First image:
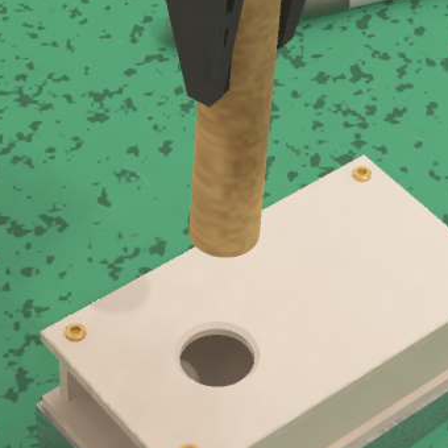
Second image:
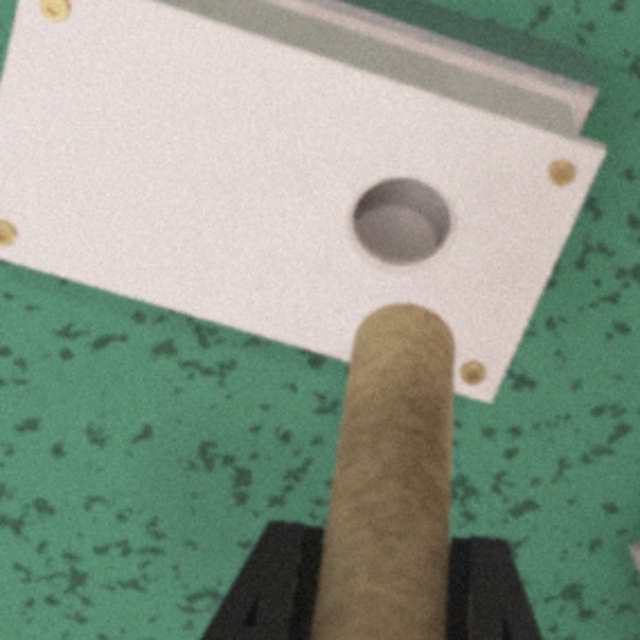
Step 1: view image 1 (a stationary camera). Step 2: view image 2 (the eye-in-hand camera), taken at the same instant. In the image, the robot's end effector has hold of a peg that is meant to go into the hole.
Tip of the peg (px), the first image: (224, 232)
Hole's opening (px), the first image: (217, 353)
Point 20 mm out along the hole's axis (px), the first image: (220, 290)
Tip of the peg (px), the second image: (404, 346)
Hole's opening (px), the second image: (401, 225)
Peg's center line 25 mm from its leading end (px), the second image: (394, 452)
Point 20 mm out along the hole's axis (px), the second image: (400, 286)
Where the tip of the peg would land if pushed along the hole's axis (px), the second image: (406, 221)
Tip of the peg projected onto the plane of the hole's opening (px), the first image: (217, 357)
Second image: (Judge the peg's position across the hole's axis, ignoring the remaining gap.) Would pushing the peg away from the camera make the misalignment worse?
No
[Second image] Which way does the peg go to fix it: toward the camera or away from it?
Away from the camera, 0.7 mm.
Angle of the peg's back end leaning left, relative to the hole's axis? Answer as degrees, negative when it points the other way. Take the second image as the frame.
2
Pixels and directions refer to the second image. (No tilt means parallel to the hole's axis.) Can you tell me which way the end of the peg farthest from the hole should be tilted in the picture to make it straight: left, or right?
Right
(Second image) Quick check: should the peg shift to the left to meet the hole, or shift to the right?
It should shift to the left.
